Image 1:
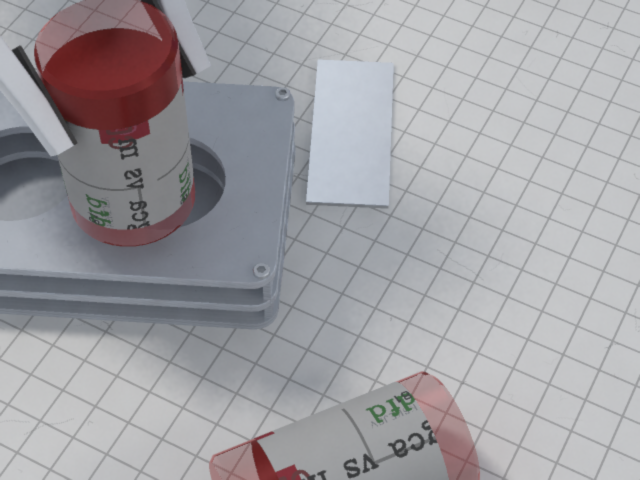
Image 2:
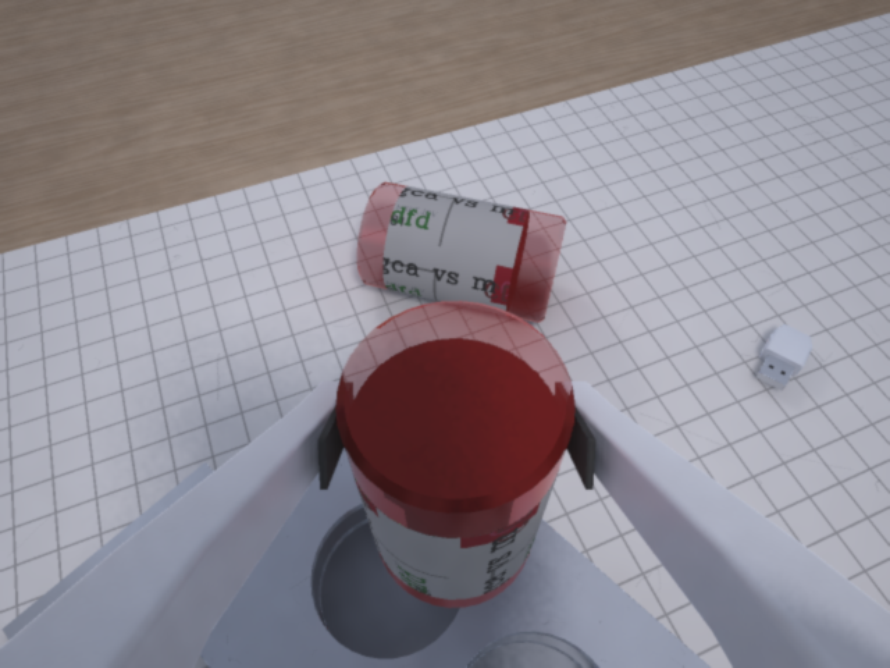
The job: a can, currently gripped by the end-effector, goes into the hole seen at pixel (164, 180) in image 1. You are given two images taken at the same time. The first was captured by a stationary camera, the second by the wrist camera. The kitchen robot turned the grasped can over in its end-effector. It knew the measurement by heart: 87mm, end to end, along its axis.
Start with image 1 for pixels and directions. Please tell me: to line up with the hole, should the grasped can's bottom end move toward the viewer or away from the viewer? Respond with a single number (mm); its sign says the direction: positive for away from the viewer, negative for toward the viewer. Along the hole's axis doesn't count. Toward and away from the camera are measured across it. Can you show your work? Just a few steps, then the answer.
Image 1: leading end at (133, 199), hole at (164, 180)
Image 2: leading end at (454, 526), hole at (389, 572)
Let g be the gap along the axis, d the offset away from image 1's camera, and s the offset to the right in image 1
s ≈ -13.7 mm
In image 1 it looks -5.5 mm out along the axis: 0.63 g + 0.78 d + 0.02 s = -5.5
In image 2 it looks 6.9 mm out along the axis: 0.25 g - 0.67 d + 0.7 s = 6.9
Solving: g = 15.2 mm, d = -19.0 mm
Answer: 19.0
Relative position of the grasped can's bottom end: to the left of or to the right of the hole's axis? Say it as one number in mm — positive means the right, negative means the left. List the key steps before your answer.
Leading end at (133, 199), hole at (164, 180)
Gap along the axis ≈ 15.0 mm
Pushed straight in, it lands at (137, 222)
Its miss has a component of 33.7 px to the left
Scale that way ≈ 2.46 px/mm
Offset = 33.7 / 2.46 = 13.7 mm
Answer: -13.7
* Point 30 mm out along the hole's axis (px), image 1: (157, 133)
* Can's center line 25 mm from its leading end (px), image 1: (126, 158)
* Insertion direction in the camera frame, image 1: [0.00, 0.59, 0.81]
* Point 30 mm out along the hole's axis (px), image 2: (381, 545)
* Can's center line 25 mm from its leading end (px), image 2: (454, 498)
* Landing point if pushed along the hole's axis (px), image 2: (453, 540)
